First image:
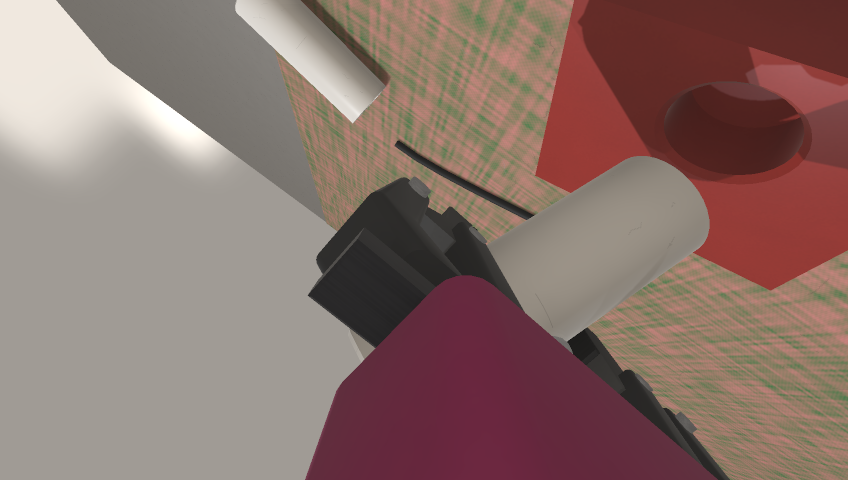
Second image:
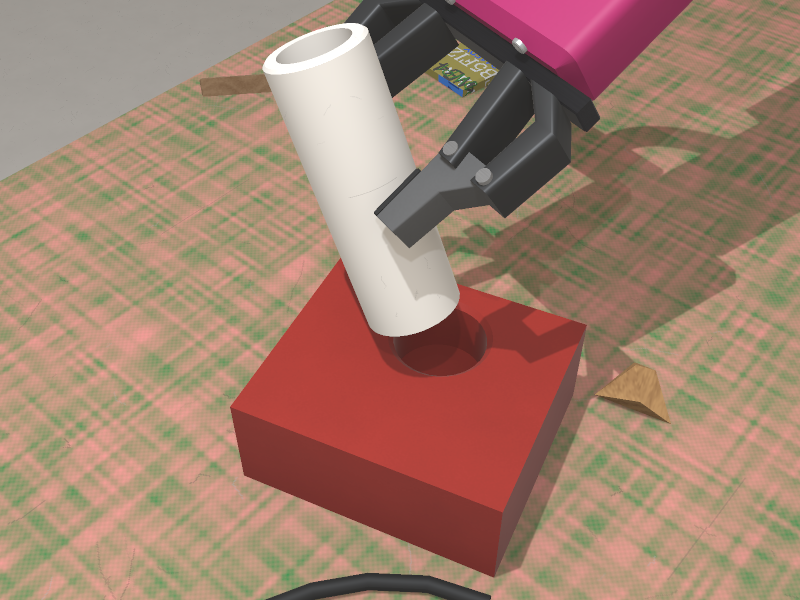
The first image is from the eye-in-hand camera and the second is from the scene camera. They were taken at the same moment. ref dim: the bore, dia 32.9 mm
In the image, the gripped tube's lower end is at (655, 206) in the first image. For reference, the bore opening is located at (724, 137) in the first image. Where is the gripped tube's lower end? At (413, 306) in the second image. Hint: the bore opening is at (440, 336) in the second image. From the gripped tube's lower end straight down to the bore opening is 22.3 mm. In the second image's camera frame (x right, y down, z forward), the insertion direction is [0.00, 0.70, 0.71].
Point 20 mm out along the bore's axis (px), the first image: (696, 190)
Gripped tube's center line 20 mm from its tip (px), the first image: (602, 240)
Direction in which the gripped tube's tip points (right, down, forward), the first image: [0.84, -0.50, 0.21]
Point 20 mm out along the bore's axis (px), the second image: (442, 296)
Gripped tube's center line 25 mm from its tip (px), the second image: (389, 243)
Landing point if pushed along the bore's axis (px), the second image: (412, 351)
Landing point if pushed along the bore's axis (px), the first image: (686, 151)
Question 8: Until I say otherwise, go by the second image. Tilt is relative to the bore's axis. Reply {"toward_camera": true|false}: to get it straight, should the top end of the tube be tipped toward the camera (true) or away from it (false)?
{"toward_camera": true}
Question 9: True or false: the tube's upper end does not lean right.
true
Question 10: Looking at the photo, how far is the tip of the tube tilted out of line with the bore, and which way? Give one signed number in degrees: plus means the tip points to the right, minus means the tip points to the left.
18.5°
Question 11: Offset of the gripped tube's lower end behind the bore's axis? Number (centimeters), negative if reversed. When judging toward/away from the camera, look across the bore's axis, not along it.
-0.74
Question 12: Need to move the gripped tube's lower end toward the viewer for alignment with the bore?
No
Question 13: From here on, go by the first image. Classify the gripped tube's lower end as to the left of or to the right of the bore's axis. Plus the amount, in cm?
0.69 cm left
